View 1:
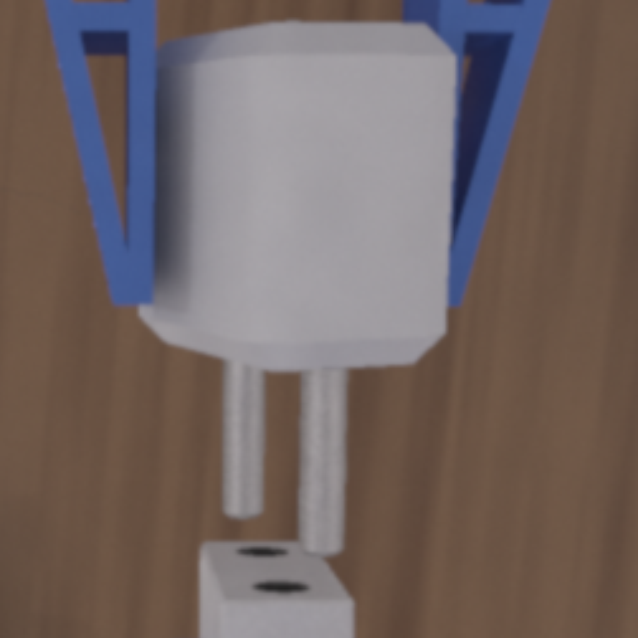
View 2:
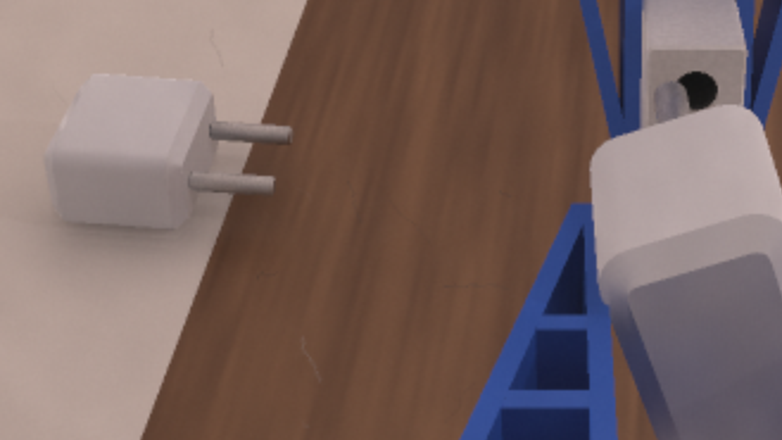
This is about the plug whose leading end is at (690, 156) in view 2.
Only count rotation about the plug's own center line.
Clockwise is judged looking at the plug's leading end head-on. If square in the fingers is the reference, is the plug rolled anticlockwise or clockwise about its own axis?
clockwise

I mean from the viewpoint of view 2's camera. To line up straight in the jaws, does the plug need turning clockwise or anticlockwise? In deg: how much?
clockwise, 19 degrees
